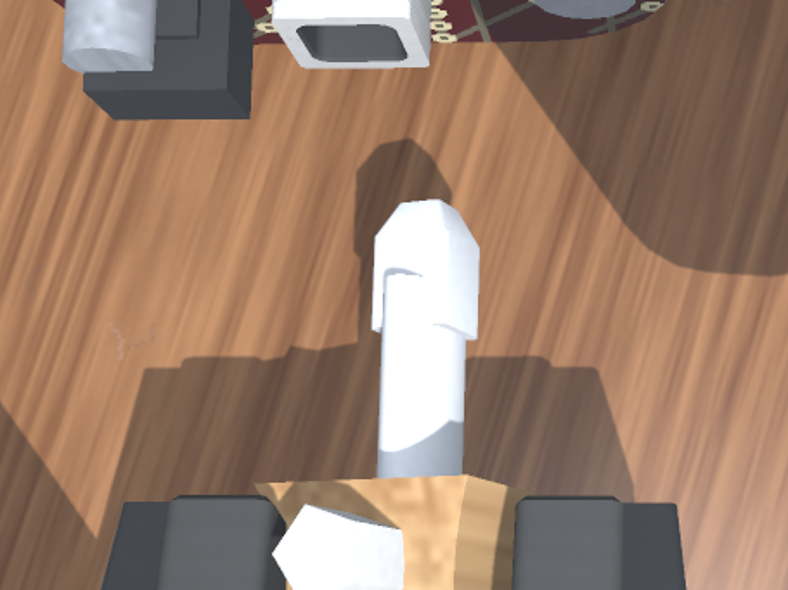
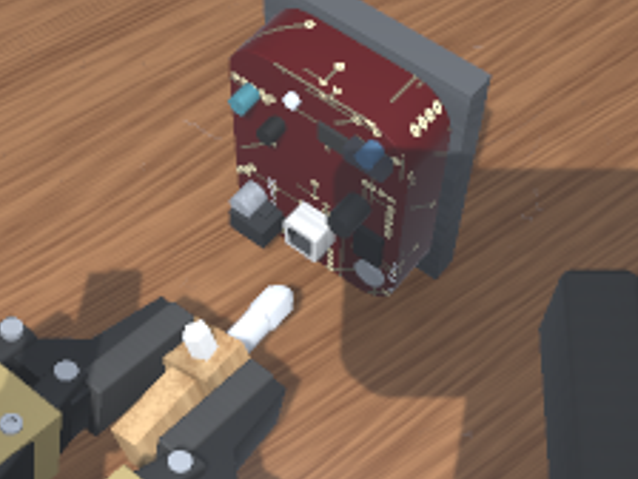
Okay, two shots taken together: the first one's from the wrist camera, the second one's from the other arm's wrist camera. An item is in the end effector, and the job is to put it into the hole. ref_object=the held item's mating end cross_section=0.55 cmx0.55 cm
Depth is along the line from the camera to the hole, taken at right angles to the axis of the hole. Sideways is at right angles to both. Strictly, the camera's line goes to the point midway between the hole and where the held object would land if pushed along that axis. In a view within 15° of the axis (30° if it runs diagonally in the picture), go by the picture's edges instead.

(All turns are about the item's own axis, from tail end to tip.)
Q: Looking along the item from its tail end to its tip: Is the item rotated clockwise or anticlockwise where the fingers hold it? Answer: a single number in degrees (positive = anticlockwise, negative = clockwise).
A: 19
